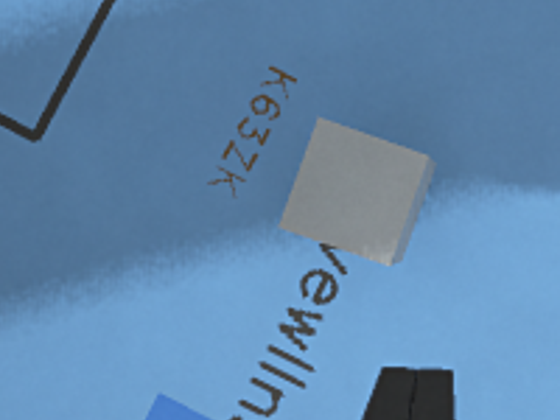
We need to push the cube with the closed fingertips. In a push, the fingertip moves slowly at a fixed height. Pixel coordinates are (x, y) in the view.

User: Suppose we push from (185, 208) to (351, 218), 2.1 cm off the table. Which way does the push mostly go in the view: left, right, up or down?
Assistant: right

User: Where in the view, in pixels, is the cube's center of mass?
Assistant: (363, 193)

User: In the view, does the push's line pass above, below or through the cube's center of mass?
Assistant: Below it

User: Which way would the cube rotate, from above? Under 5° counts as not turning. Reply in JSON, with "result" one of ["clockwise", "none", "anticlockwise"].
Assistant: {"result": "anticlockwise"}
